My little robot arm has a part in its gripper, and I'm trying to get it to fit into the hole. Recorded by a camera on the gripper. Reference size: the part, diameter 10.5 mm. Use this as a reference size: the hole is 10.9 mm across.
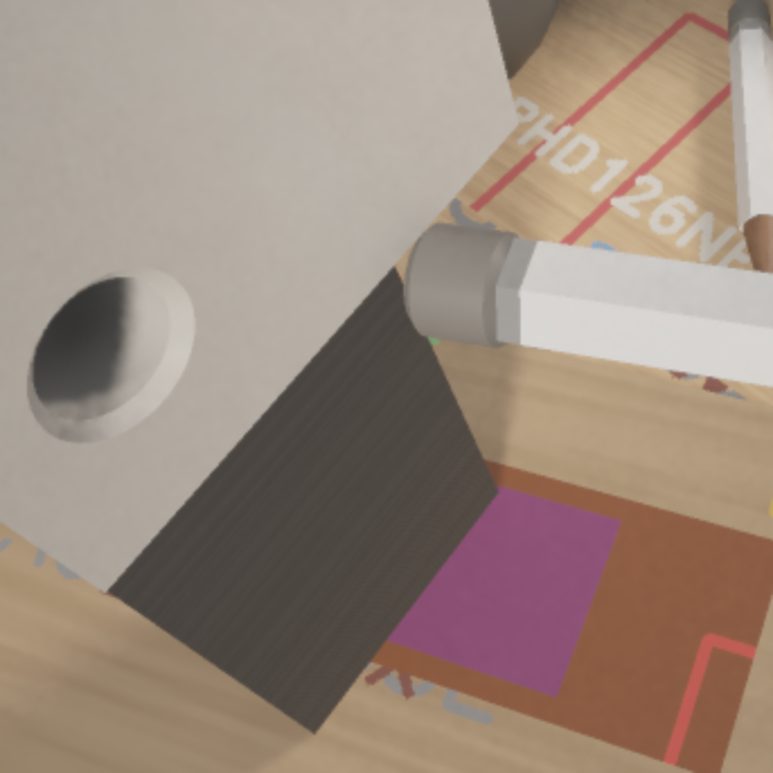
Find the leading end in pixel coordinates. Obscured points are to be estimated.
(424, 278)
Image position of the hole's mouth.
(116, 357)
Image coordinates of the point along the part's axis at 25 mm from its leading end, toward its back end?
(692, 319)
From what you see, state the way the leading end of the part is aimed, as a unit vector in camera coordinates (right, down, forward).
[-0.95, -0.17, 0.26]
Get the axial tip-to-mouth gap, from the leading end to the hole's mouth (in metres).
0.0015 m
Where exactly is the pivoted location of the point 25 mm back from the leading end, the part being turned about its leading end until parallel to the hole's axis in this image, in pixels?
(654, 400)
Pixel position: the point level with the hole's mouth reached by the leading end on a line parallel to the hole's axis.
(412, 271)
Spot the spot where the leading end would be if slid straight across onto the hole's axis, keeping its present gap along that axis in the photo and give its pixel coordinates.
(131, 366)
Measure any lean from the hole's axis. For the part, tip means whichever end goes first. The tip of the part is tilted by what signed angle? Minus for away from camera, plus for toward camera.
+4.4°
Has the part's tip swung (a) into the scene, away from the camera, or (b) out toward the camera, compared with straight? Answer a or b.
b
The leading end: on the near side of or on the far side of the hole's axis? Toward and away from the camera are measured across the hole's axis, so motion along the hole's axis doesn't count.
Far side
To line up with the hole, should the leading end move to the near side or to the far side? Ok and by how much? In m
Near side, 0.0262 m
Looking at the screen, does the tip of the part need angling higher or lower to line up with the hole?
Higher
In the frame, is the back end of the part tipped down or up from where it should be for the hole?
up
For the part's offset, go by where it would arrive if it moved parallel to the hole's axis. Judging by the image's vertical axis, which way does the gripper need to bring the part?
Down
